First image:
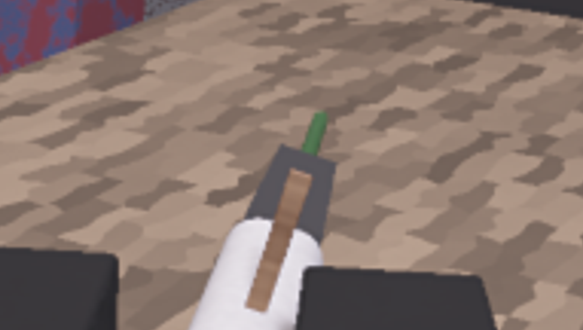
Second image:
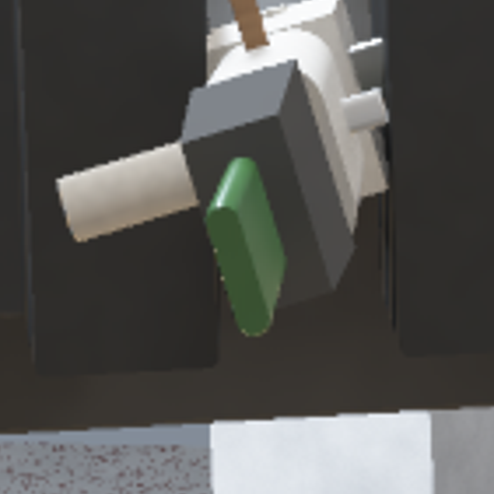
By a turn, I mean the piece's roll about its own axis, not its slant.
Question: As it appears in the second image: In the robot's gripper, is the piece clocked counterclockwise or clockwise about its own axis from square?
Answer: Counterclockwise

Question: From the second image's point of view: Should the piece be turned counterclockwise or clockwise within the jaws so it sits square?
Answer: Clockwise
